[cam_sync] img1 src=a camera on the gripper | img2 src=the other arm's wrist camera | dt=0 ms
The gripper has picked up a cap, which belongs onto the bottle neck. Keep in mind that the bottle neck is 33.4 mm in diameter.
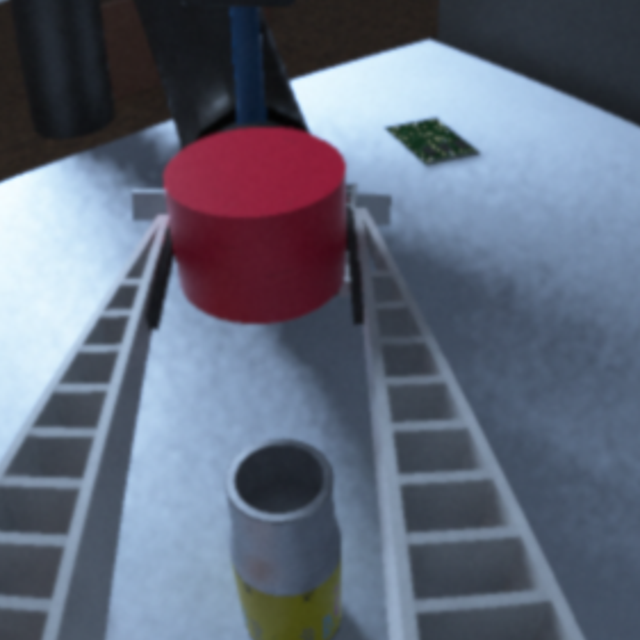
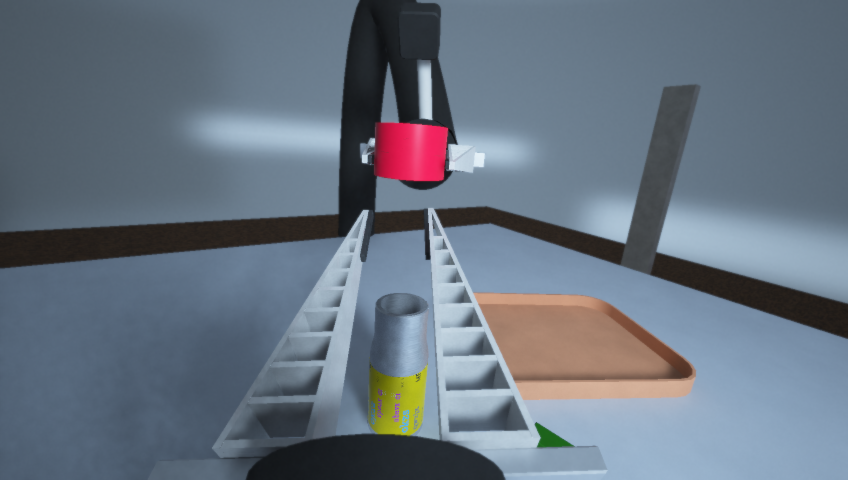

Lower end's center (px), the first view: [262, 270]
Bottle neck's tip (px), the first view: [278, 478]
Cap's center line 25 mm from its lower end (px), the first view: [255, 177]
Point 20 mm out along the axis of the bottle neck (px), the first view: [274, 434]
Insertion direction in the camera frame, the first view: [0.02, 0.80, 0.61]
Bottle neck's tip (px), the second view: [402, 303]
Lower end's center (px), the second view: [408, 176]
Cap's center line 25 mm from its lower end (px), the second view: [411, 130]
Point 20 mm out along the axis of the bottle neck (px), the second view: [404, 273]
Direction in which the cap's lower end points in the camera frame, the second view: [-0.07, 0.96, 0.27]
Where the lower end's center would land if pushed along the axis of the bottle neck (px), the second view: [401, 303]
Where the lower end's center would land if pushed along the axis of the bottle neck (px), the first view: [280, 480]
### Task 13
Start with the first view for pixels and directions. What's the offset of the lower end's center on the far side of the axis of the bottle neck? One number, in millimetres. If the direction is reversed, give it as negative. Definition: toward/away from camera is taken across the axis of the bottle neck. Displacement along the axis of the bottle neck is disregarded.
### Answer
-0.9
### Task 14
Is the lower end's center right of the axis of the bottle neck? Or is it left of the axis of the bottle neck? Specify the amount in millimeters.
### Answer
Right, 0.6 mm
